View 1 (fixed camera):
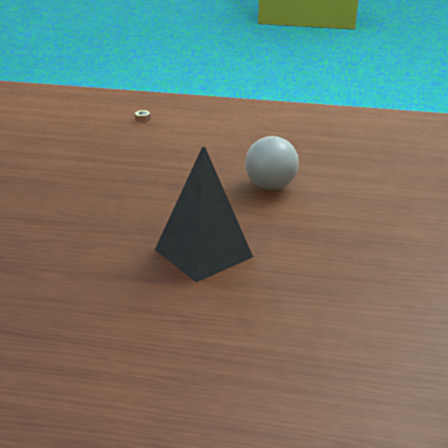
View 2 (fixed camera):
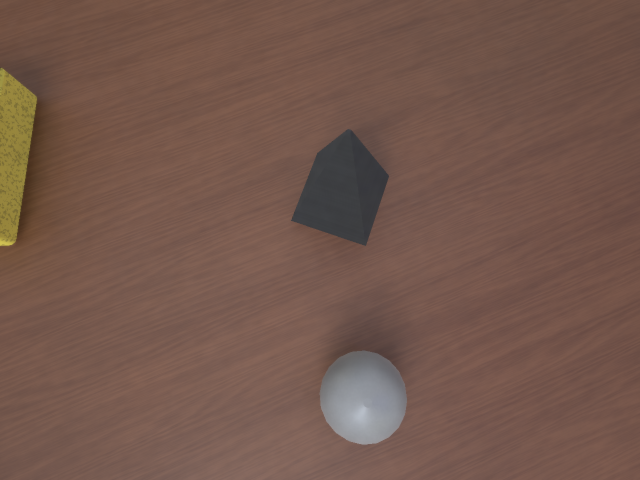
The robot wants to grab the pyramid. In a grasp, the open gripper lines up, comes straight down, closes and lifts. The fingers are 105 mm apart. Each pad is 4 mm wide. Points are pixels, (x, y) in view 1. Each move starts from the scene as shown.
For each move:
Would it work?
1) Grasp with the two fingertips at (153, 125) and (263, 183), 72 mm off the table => Yes
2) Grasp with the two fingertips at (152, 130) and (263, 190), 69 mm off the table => Yes
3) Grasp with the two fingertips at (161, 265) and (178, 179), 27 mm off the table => No
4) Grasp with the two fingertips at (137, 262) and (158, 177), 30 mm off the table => No
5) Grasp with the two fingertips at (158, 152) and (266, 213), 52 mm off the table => Yes
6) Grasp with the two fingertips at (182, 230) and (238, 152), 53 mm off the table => No
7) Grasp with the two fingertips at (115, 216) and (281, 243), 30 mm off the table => No
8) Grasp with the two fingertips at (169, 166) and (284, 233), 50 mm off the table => Yes
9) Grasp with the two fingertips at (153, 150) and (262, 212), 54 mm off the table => Yes
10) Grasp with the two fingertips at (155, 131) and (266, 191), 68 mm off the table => Yes
